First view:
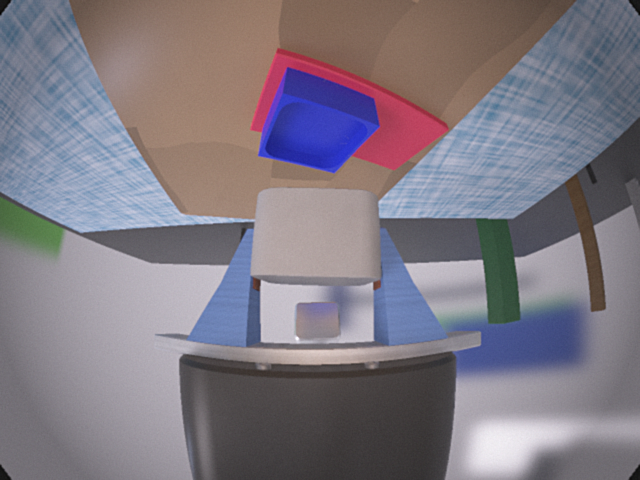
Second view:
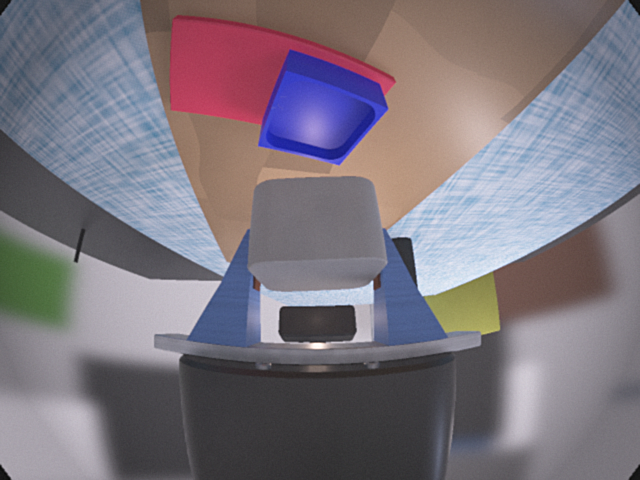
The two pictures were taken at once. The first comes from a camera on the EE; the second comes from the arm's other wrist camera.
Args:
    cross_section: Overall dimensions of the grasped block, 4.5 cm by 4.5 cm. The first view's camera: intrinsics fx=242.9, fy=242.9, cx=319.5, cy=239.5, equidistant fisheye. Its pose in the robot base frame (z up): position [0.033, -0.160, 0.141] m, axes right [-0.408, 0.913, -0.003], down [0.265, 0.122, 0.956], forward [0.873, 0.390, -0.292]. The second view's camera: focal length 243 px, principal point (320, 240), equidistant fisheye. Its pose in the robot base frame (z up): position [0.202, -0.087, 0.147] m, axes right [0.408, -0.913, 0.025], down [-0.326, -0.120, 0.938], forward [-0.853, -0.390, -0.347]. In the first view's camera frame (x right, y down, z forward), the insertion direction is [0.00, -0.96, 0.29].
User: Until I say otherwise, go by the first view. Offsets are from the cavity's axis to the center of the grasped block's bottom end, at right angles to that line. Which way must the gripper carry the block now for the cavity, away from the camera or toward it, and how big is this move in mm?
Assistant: Away from the camera, 5.8 mm.

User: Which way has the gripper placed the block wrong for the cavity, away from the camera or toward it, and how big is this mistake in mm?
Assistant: Toward the camera, 5.8 mm.

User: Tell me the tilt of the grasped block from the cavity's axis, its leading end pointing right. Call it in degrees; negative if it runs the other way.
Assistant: +1

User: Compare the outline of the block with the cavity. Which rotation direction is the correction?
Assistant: Clockwise

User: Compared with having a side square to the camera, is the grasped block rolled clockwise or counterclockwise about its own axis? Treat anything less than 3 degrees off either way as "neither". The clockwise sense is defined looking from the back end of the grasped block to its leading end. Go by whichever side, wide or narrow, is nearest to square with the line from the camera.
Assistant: neither

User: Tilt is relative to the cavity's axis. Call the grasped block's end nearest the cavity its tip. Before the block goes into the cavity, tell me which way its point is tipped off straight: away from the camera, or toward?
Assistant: Toward
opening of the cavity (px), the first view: (313, 140)
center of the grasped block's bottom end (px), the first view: (317, 211)
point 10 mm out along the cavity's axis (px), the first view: (313, 155)
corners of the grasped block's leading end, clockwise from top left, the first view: (253, 186), (383, 190), (361, 228), (274, 226)
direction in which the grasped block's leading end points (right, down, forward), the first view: [0.02, -0.97, 0.25]
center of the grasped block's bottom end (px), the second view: (314, 209)
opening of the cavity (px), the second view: (318, 126)
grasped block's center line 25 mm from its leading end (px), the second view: (317, 267)
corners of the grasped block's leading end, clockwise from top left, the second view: (248, 179), (379, 175), (359, 230), (270, 233)
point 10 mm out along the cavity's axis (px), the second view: (318, 140)
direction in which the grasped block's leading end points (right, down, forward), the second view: [-0.05, -0.92, 0.39]
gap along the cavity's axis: 43.9 mm
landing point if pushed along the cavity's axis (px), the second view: (313, 134)
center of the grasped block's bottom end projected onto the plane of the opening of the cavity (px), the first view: (318, 133)

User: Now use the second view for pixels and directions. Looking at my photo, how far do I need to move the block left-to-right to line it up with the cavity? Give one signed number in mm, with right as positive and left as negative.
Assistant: +2.5 mm
